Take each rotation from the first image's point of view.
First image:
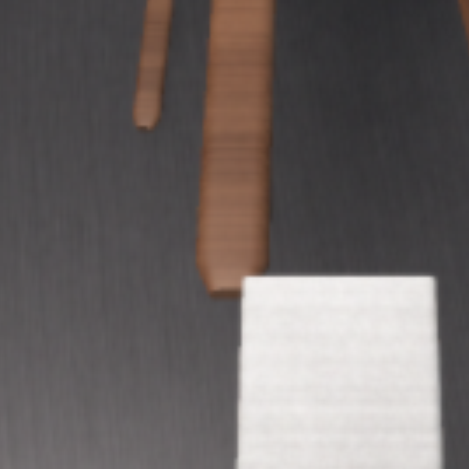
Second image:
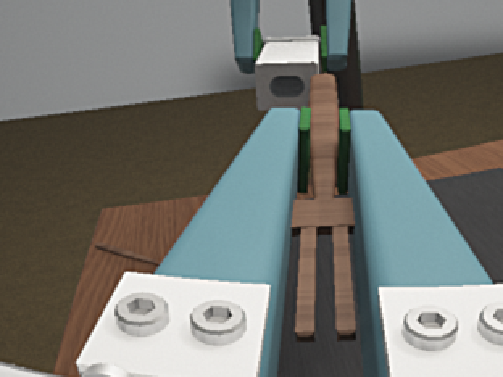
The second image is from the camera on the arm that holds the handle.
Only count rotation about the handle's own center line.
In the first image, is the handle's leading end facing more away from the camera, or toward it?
Toward
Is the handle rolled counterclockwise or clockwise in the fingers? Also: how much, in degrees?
Clockwise, 4°
